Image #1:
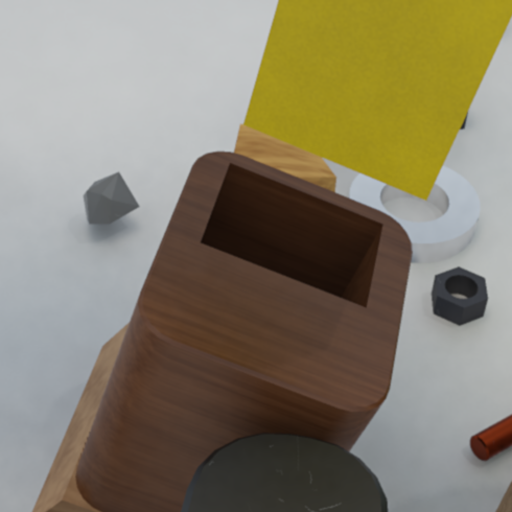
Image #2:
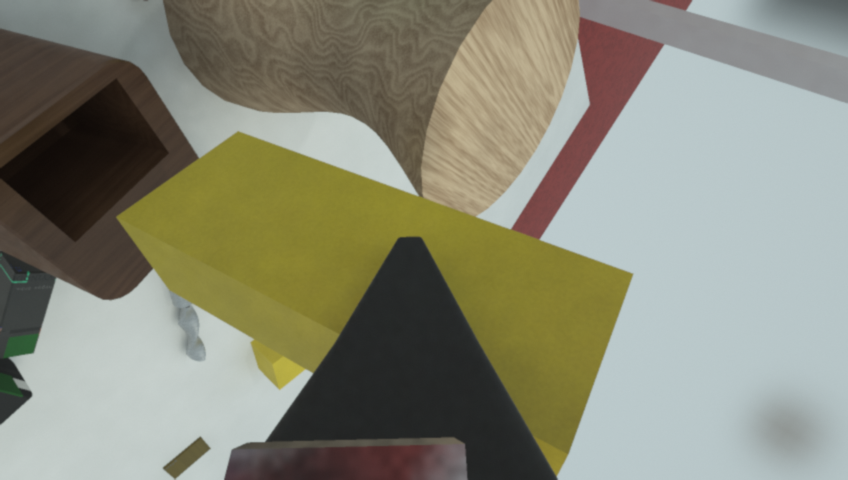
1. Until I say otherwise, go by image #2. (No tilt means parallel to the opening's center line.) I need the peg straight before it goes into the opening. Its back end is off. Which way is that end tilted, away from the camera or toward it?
Toward the camera.
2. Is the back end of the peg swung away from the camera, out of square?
No
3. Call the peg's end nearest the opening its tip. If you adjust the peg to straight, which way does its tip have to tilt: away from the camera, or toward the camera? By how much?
Toward the camera, 4 degrees
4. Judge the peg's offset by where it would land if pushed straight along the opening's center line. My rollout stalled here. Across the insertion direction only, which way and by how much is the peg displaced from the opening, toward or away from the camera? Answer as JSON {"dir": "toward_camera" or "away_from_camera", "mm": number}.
{"dir": "away_from_camera", "mm": 5.1}
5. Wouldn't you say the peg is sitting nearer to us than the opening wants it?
No
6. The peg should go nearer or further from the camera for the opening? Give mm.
Nearer, 5.1 mm.
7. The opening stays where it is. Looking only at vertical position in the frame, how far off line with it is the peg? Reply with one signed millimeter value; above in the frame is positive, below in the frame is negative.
-2.5 mm
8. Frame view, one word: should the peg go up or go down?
up
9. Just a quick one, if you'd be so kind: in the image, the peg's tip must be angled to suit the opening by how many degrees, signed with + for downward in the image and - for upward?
+4°
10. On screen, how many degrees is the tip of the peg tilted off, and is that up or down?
4°, up
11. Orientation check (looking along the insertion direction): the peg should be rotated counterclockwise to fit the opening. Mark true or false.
True
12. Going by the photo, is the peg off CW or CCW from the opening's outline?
It's off 7° CW.
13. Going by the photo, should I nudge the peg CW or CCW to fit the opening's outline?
Nudge it 7° CCW.
